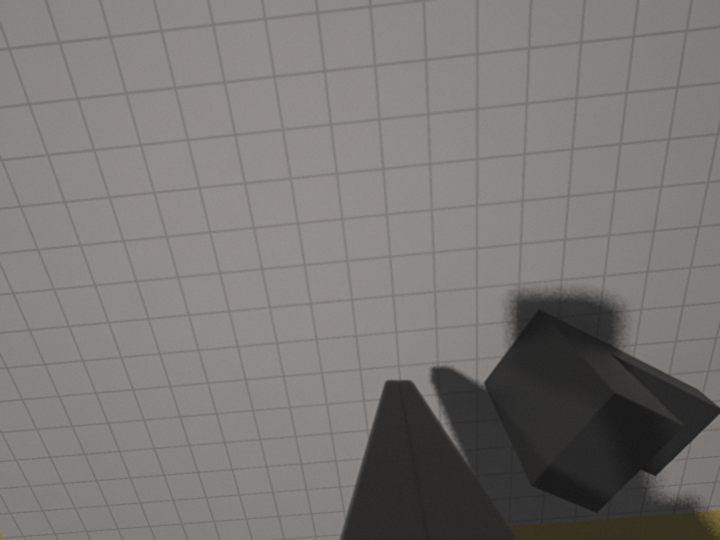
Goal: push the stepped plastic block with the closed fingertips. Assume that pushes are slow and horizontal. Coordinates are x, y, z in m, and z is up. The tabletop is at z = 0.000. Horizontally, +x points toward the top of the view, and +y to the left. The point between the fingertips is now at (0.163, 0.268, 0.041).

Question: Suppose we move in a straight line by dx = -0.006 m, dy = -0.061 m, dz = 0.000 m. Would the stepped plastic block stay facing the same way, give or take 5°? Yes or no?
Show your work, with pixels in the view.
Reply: The push goes from (398, 386) to (615, 403).
In the view, it goes mostly right.
The center of mass is at (589, 403). Projected to the push's height, it's at (630, 456).
The push's line passes above the center of mass.
Pushing right, above the center of mass, turns it clockwise.
Answer: No

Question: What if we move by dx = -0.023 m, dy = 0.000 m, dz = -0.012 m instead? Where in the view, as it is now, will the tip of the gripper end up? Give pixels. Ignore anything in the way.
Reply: (392, 422)

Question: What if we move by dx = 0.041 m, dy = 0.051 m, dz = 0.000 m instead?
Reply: (187, 244)

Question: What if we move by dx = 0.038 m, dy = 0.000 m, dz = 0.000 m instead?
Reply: (403, 254)

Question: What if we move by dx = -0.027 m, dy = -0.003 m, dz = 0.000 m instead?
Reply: (403, 461)

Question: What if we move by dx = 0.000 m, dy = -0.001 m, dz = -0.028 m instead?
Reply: (393, 334)

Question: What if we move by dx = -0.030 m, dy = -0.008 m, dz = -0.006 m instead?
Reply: (419, 453)
